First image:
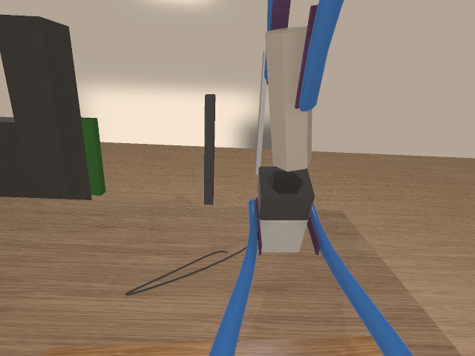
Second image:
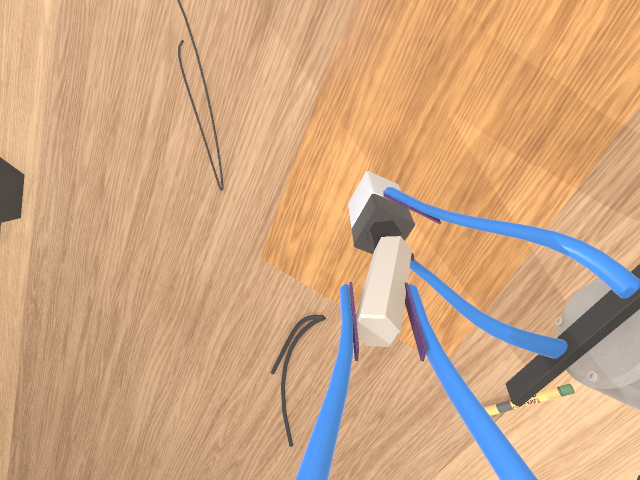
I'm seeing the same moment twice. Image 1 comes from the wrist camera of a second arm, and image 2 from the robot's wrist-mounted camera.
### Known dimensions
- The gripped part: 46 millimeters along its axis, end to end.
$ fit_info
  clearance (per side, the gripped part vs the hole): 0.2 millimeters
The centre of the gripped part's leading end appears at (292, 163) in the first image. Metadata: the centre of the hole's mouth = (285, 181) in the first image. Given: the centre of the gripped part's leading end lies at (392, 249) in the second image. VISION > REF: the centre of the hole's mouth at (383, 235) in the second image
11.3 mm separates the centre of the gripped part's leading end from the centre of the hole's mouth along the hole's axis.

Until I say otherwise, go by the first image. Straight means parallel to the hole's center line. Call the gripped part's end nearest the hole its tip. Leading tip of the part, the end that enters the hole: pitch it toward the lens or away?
Away

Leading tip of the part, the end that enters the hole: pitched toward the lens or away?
Toward the lens

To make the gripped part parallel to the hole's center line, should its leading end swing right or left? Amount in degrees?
9.9 deg left

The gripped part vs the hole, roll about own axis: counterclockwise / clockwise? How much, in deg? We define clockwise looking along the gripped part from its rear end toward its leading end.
6.7 deg counterclockwise

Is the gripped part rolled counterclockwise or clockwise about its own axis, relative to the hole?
Counterclockwise

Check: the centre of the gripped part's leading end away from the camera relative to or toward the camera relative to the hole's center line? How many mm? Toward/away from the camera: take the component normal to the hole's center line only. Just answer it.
1 mm toward

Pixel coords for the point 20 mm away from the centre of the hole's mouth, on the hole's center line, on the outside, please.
(291, 142)

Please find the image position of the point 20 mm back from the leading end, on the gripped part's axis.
(291, 112)

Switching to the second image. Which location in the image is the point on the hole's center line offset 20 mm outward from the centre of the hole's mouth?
(391, 263)

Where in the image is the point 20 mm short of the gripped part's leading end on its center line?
(386, 280)

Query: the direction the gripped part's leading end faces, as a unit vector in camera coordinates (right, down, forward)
[0.27, -0.52, 0.81]

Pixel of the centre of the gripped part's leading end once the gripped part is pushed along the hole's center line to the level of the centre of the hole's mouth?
(388, 234)

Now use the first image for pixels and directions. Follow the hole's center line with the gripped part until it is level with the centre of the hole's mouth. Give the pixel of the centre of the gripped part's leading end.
(288, 184)

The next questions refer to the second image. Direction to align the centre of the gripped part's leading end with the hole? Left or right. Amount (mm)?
2 mm left

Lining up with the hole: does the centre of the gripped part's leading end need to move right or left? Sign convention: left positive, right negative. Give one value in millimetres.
2
